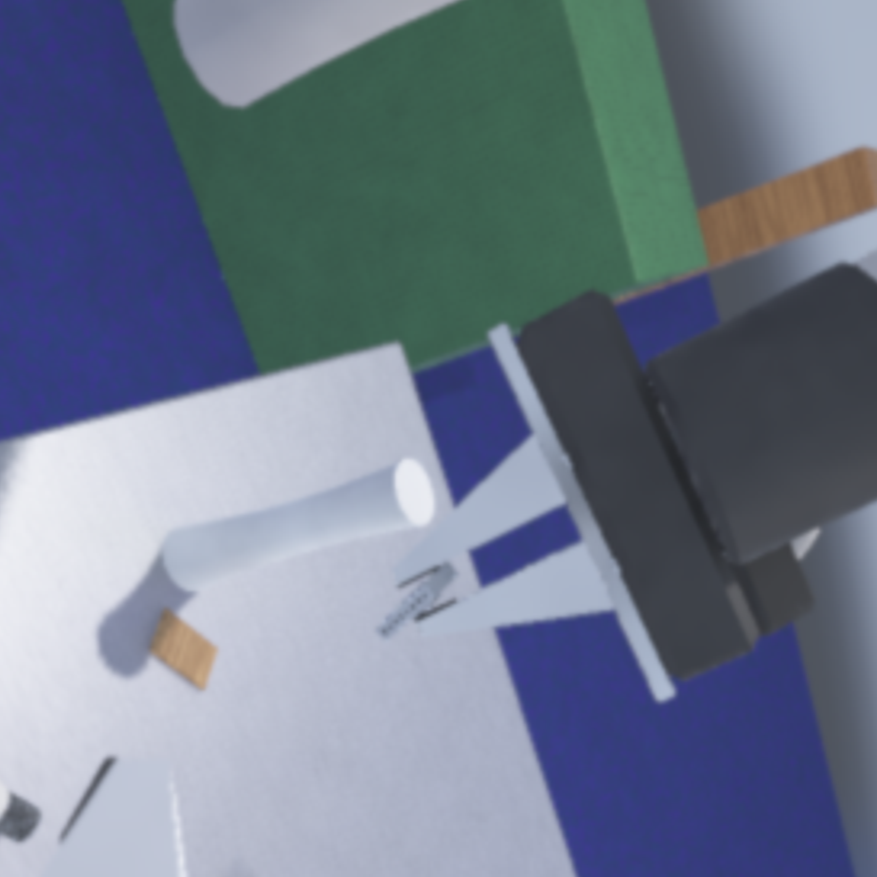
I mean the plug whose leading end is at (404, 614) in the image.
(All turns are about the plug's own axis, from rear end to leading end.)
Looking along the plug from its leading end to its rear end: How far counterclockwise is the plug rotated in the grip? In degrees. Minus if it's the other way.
14
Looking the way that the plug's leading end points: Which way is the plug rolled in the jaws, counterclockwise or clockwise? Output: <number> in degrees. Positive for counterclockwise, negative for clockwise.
-14
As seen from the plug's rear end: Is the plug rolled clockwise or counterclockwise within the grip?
clockwise
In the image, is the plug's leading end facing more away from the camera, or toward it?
toward
